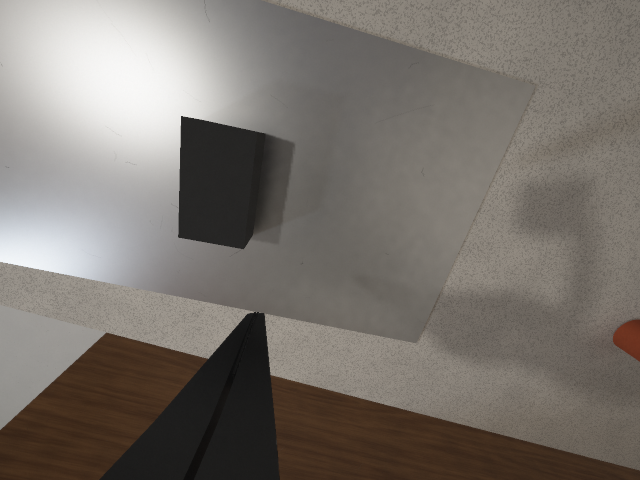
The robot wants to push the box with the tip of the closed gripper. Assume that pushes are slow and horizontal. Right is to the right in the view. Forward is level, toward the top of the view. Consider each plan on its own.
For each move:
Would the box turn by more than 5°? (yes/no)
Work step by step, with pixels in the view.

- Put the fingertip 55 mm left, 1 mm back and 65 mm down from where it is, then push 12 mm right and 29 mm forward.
Center of mass: (222, 184)
Path: (199, 263) to (209, 224)
The line of the push goes through the center of mass.
That leaves almost no lever to turn it.
Answer: no

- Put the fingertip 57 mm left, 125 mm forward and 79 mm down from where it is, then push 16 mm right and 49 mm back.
Center of mass: (222, 184)
Path: (172, 65) to (210, 150)
The line of the push goes through the center of mass.
That leaves almost no lever to turn it.
Answer: no
